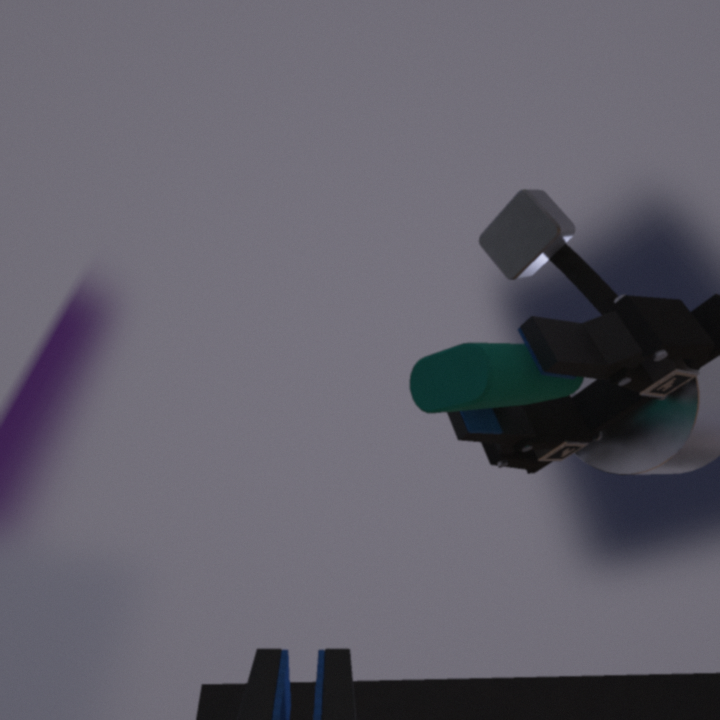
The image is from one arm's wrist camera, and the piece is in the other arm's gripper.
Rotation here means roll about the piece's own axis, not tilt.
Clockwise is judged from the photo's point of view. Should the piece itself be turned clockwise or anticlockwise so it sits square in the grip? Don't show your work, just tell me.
Anticlockwise

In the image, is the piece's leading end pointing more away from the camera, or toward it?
Toward

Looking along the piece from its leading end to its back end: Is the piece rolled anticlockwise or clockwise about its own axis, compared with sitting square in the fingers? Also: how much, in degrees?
Clockwise, 22.1°

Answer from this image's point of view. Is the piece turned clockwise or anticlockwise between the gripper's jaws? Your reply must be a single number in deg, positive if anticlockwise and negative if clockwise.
-22.1

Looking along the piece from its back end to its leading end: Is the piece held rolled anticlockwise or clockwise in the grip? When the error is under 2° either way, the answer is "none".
Anticlockwise
